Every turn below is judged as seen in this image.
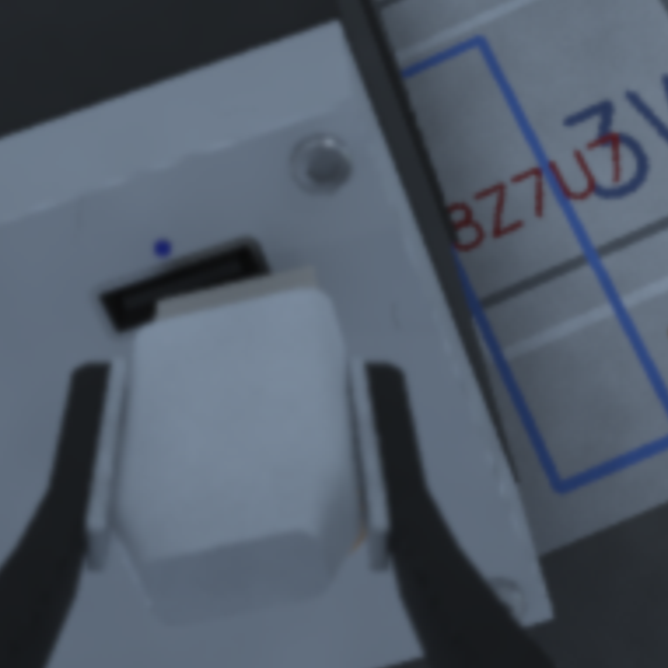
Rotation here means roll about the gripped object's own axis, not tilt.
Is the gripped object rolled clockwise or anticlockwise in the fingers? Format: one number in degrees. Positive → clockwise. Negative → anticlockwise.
-16
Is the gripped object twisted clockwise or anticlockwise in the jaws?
Anticlockwise
